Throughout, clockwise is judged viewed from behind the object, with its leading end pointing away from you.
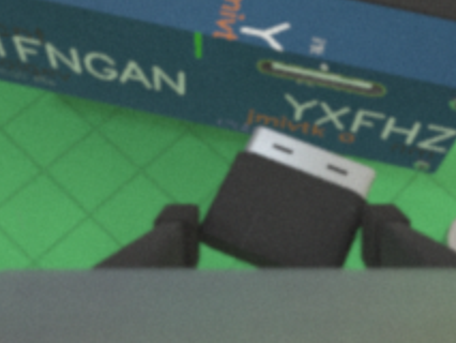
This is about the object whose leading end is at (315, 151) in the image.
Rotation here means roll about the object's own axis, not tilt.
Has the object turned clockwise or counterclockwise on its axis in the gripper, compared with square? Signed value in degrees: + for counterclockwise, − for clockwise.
0
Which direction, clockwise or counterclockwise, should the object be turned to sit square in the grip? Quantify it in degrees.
0 deg
